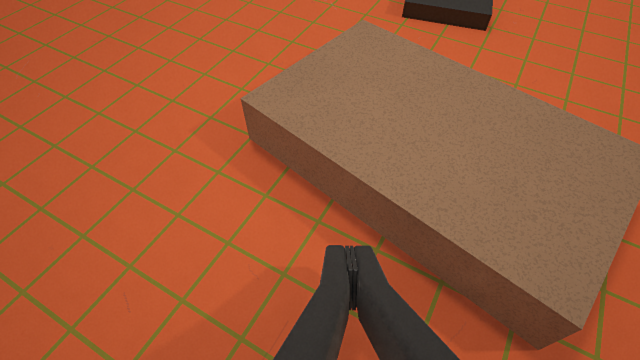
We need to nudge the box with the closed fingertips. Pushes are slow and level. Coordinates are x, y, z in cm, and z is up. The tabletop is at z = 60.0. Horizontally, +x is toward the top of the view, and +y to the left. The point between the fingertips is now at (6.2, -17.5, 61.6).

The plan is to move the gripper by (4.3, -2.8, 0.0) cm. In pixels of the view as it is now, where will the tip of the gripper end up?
(407, 173)

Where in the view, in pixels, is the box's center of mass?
(429, 145)

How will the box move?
It slides along with almost no turn.

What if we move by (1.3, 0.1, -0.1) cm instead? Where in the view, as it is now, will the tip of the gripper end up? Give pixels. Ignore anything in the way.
(345, 233)

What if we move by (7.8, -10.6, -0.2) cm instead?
(547, 122)

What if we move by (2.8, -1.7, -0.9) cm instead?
(382, 212)

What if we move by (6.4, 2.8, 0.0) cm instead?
(283, 138)
